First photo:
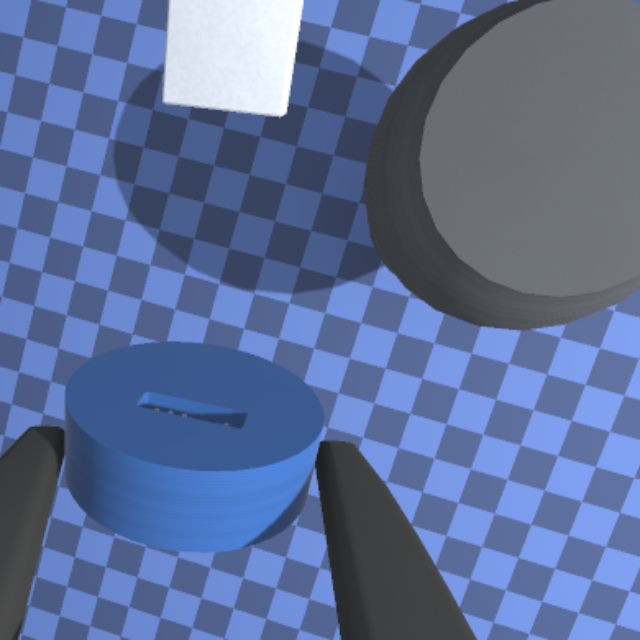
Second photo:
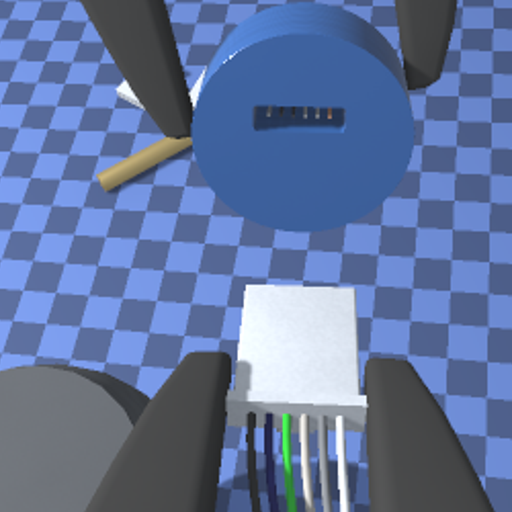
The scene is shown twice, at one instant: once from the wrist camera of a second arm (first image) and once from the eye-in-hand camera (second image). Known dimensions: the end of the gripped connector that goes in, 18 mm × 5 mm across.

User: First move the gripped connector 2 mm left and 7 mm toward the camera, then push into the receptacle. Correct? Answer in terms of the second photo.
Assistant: Yes. It's already straight, so go ahead.
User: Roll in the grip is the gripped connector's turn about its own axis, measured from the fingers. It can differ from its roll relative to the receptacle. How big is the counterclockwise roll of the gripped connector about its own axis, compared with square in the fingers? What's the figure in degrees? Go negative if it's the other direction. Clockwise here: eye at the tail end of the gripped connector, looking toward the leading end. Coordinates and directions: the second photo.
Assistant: 0.0
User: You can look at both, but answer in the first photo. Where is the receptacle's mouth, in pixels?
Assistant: (192, 409)
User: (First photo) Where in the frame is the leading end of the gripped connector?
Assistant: (224, 109)
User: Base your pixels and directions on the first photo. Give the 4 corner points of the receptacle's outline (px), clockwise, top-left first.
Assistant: (145, 390), (248, 412), (242, 429), (135, 405)
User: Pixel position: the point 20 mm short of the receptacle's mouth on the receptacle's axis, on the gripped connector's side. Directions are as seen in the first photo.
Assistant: (204, 300)
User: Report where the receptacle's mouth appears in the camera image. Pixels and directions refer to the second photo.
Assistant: (299, 119)
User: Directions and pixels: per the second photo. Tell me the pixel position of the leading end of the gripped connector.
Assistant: (300, 296)
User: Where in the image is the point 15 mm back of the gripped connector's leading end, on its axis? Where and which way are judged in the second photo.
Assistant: (298, 360)
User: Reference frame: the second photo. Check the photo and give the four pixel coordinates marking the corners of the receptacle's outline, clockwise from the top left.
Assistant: (253, 105), (346, 107), (344, 133), (253, 131)
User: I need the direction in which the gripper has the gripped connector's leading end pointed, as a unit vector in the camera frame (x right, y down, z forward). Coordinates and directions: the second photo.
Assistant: [0.05, -0.66, 0.75]
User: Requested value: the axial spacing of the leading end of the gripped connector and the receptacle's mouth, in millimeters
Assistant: 47 mm
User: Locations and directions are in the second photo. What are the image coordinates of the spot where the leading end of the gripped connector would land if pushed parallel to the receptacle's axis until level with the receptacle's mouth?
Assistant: (306, 151)
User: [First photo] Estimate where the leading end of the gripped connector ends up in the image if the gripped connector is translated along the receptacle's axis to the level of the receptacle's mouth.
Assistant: (193, 388)
